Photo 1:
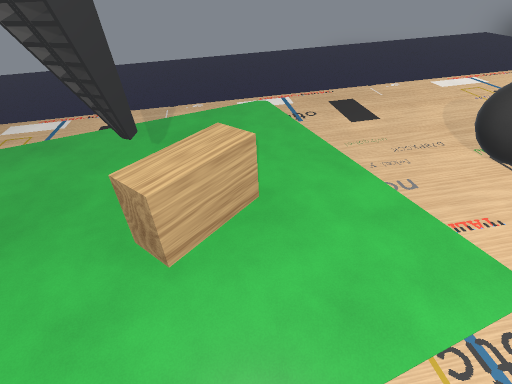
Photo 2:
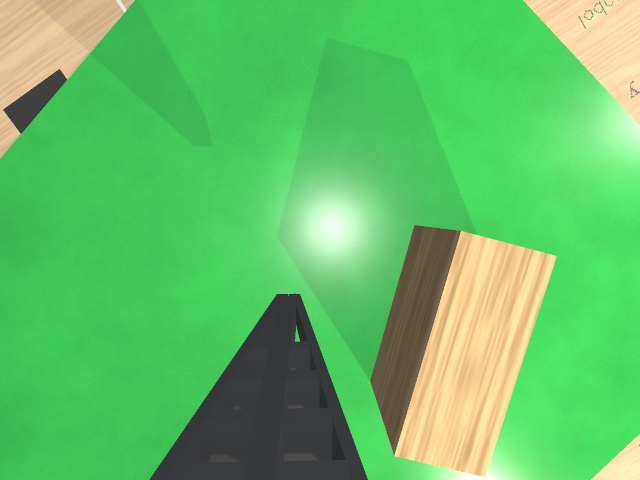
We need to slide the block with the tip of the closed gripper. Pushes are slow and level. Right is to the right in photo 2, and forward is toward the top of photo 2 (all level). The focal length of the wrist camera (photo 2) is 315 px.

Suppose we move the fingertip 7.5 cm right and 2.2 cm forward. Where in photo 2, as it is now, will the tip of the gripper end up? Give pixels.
(498, 243)

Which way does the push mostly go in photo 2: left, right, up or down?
right

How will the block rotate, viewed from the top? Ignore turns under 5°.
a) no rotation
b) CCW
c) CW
c
